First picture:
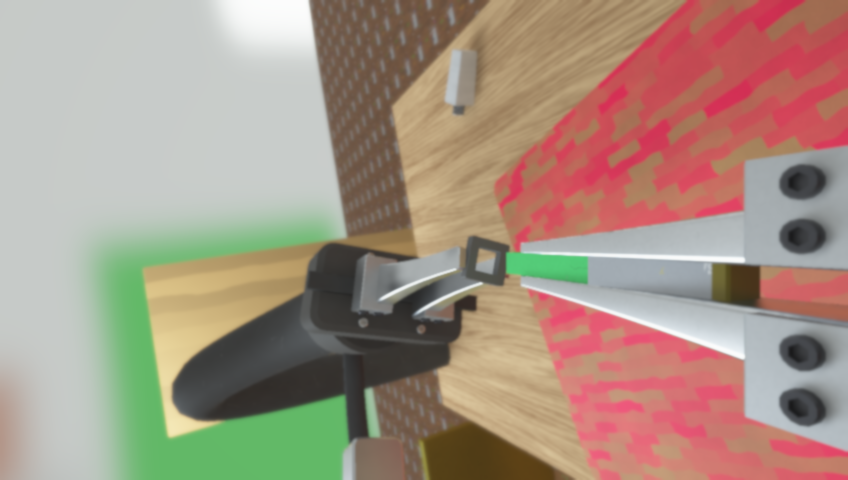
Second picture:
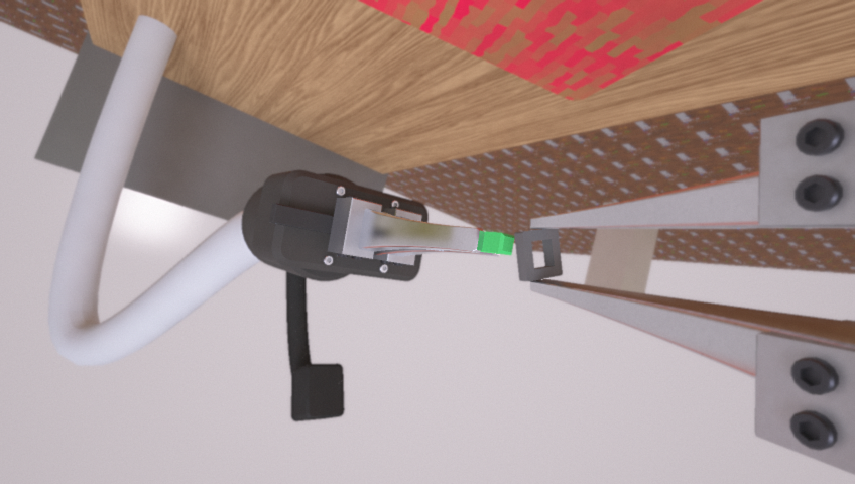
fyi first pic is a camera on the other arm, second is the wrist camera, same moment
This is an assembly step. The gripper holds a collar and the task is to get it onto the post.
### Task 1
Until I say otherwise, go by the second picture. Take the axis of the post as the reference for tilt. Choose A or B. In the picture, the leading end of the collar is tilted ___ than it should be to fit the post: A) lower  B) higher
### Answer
A
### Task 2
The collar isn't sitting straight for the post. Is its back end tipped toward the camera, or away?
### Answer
Toward
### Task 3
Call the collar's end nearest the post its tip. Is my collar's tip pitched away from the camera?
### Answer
Yes.
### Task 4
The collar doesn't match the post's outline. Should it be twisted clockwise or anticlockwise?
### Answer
clockwise
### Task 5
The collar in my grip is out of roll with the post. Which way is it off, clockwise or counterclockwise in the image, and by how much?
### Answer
Counterclockwise, by 14°.
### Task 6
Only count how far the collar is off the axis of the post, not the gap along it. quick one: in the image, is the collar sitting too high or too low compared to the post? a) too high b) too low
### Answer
b
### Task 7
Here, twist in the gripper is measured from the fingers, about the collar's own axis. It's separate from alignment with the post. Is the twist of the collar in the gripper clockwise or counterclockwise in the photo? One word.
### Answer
counterclockwise
